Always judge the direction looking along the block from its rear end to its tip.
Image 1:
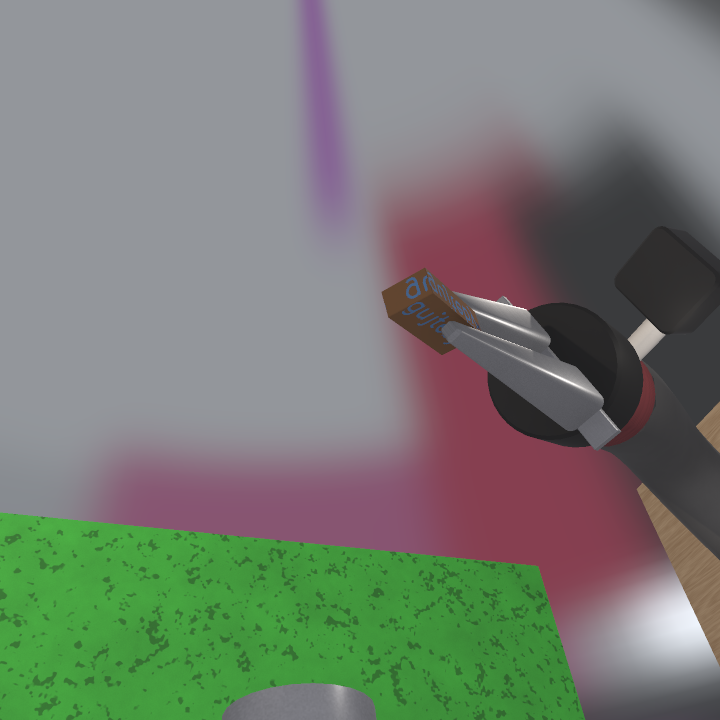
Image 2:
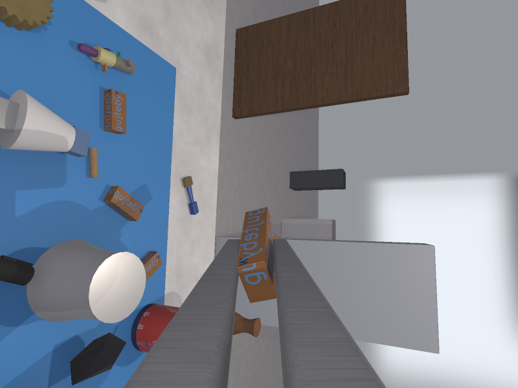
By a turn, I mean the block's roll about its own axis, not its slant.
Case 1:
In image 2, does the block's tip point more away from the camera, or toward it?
Away

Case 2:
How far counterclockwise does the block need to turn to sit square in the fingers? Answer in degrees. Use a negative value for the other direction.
-16

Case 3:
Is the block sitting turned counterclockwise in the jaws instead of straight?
Yes
